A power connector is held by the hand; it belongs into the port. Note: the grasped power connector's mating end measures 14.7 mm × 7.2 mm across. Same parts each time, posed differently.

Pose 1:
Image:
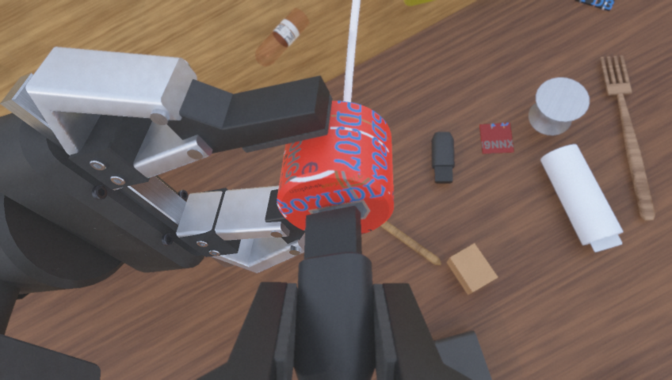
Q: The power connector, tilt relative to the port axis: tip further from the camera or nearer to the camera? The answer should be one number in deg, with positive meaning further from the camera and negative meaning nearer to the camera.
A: -5

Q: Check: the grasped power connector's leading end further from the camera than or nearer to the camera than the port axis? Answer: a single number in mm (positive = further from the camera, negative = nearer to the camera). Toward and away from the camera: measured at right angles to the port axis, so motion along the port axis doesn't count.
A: -3.2

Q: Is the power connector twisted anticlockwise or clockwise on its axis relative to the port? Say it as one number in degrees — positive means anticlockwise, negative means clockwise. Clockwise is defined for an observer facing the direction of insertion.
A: 0
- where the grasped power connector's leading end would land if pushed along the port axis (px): (335, 207)
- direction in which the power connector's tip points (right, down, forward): [0.00, -0.86, 0.51]

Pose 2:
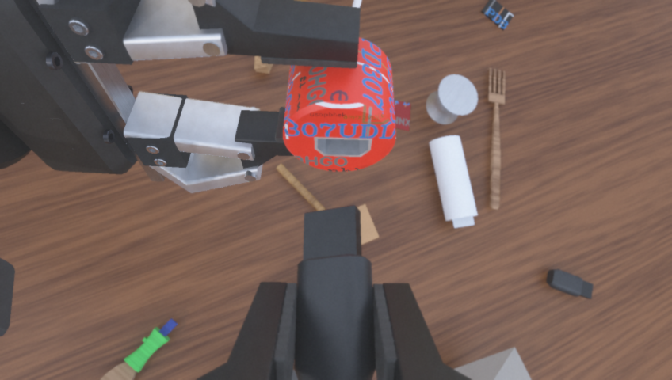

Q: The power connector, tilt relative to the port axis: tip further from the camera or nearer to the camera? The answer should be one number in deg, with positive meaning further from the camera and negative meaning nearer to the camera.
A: -5

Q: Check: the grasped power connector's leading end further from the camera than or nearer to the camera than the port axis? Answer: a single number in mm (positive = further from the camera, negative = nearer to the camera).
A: 0.1

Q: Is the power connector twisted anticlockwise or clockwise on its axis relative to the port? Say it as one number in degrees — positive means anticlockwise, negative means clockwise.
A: 22
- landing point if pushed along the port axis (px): (335, 147)
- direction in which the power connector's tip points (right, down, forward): [-0.01, -0.90, 0.43]

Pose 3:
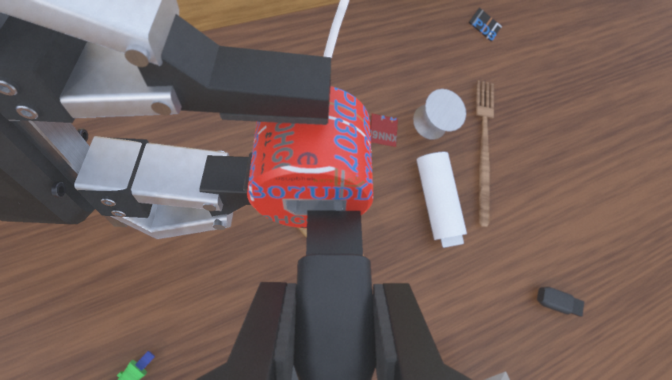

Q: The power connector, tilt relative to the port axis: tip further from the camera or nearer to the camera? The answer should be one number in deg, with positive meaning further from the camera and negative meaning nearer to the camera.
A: 1

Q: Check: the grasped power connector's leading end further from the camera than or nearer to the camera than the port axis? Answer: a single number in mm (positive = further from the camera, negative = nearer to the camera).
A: 4.3

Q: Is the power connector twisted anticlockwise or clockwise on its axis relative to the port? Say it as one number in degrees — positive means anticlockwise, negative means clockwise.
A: -1
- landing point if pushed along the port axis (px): (333, 215)
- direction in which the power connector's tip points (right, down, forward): [-0.01, -0.85, 0.53]
